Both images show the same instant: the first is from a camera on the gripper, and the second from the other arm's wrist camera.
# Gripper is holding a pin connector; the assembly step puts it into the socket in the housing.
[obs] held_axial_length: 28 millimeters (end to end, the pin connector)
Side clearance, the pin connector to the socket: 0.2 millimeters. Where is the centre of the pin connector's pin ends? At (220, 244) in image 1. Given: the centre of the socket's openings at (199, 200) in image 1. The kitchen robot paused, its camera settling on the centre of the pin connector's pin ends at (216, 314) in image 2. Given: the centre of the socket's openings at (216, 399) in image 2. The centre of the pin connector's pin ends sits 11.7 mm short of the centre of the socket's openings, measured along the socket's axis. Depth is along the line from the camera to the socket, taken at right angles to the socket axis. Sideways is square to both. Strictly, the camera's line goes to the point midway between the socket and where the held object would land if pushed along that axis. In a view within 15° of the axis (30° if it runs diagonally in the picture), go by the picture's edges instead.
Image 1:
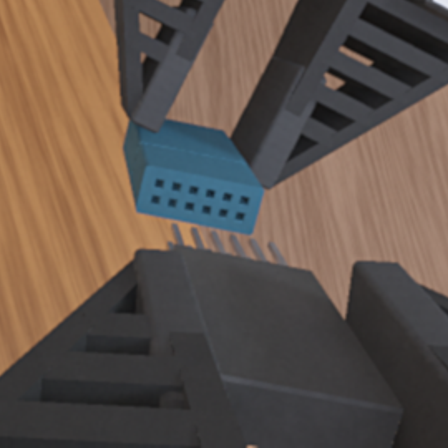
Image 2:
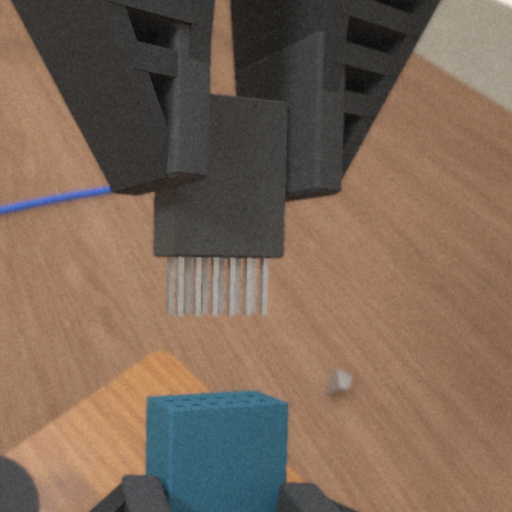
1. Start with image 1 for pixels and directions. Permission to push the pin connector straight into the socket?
Yes. It's lined up and straight, so slide it straight in.
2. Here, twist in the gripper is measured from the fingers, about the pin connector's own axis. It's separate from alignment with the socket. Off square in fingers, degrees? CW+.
+9°
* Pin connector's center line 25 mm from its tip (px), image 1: (287, 393)
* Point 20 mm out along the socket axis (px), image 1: (235, 281)
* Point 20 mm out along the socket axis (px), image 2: (219, 253)
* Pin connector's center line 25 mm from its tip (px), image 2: (220, 128)
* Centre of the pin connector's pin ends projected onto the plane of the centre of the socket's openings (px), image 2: (214, 399)
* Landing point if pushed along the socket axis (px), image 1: (201, 201)
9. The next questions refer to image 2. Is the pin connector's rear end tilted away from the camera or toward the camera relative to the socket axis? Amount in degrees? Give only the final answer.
0°
